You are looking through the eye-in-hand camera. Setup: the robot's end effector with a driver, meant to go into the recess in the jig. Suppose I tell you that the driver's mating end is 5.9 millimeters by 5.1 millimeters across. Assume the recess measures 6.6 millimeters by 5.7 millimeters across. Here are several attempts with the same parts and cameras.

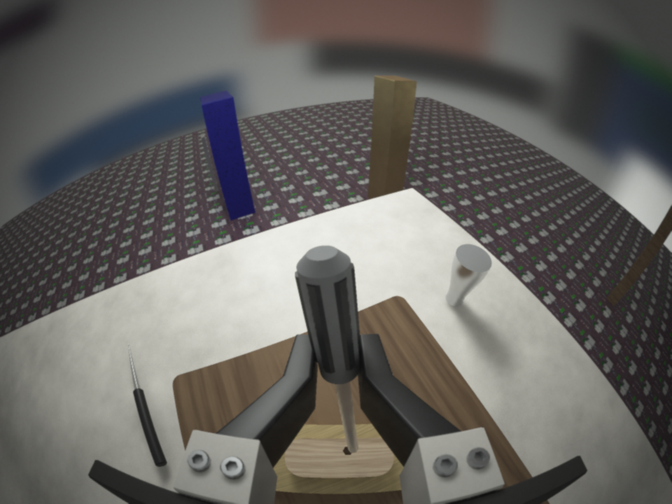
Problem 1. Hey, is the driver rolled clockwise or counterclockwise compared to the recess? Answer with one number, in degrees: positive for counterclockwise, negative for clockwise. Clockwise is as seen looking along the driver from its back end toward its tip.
0

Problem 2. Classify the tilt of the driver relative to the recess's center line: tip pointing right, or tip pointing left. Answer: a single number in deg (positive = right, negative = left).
6

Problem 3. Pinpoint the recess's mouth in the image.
[347, 450]

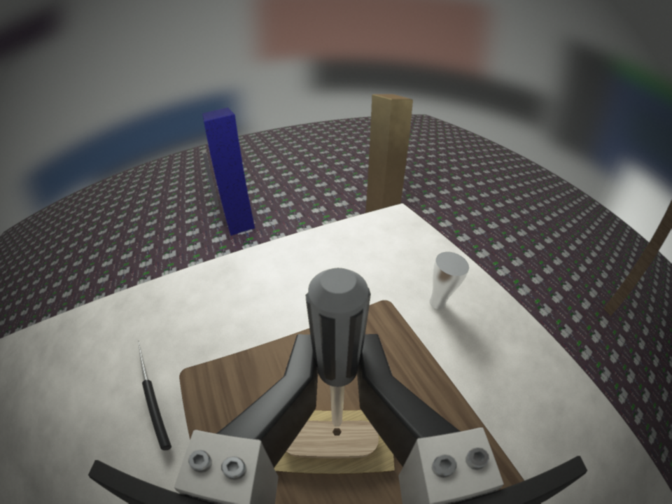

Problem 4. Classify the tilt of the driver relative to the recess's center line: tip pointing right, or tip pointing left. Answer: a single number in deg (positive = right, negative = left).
0

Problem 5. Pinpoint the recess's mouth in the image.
[336, 431]

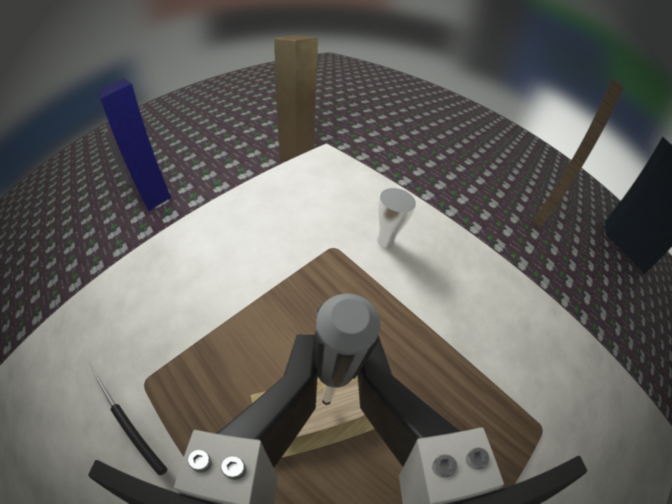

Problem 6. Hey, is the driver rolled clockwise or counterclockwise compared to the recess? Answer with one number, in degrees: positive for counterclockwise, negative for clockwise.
0

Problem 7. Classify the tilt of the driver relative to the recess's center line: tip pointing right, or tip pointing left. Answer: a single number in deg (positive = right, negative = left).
0

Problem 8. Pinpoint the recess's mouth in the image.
[326, 400]

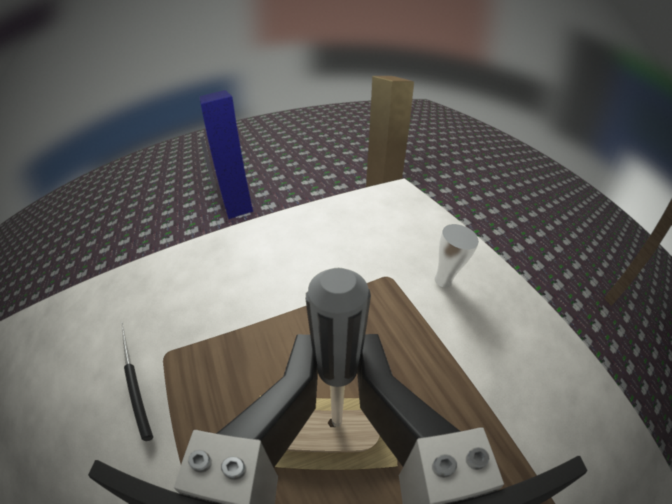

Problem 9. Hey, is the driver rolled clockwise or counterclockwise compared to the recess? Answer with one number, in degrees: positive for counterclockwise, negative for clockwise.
-4

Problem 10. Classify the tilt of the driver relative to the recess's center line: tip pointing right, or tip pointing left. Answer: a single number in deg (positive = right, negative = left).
0

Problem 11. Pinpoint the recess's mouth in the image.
[332, 422]
